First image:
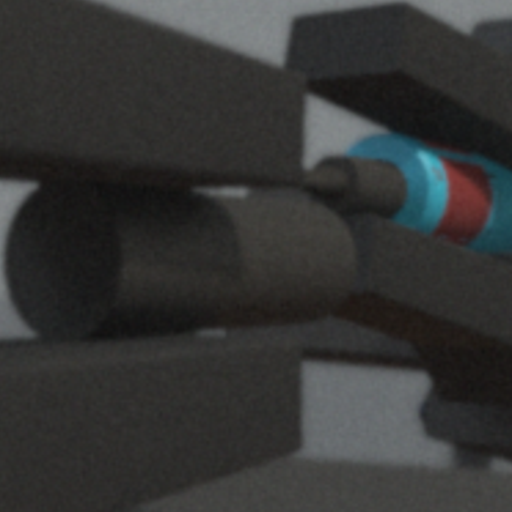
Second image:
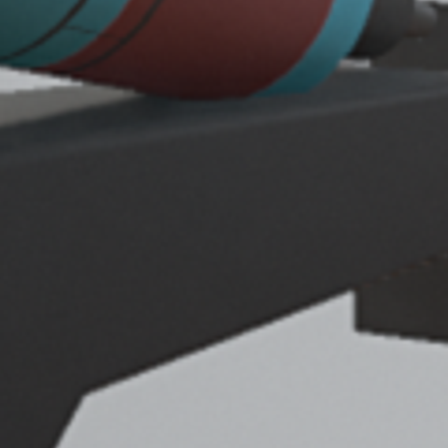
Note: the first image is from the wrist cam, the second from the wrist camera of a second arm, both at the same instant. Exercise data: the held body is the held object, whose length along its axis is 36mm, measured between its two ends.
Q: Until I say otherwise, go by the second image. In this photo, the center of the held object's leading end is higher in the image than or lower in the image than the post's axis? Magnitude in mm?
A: 10.3 mm lower
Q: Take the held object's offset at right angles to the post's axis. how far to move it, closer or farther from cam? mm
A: closer, 8.9 mm
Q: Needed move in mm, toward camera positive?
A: 8.9 mm
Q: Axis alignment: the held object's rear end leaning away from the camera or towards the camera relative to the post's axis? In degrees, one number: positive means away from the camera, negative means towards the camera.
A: 0
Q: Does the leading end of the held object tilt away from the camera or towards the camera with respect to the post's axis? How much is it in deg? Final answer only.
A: 0°
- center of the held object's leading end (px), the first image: (304, 262)
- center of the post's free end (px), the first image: (297, 179)
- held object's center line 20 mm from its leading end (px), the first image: (186, 261)
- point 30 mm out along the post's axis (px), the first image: (135, 157)
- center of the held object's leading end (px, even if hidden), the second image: (376, 164)
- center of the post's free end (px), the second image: (420, 19)
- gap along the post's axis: 15.3 mm
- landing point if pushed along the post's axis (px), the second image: (276, 153)
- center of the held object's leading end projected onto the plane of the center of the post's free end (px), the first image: (374, 263)
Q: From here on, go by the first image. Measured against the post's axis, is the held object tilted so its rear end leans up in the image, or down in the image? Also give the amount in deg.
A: 0°
